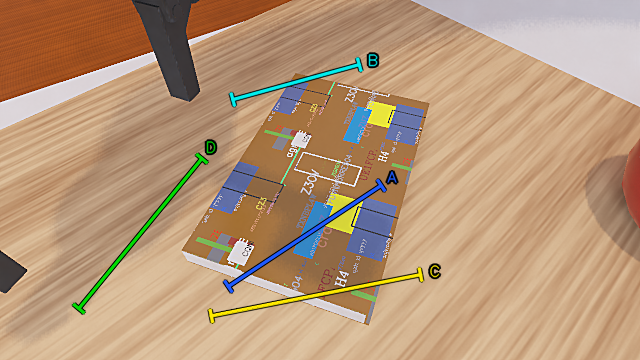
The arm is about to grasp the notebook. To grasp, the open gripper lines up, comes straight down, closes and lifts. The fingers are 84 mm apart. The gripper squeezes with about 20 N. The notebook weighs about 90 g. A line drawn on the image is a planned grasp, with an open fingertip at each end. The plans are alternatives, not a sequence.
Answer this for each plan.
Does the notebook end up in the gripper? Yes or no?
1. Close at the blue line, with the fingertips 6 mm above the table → No
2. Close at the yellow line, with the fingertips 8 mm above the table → No
